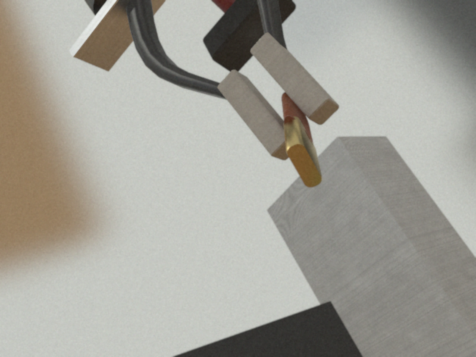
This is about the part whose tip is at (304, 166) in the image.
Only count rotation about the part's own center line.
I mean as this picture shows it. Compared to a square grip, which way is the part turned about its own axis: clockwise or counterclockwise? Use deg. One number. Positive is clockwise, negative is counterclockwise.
18.1
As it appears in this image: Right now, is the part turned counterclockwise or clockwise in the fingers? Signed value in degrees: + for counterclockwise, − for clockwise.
-18.1
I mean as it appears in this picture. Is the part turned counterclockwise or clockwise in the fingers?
Clockwise
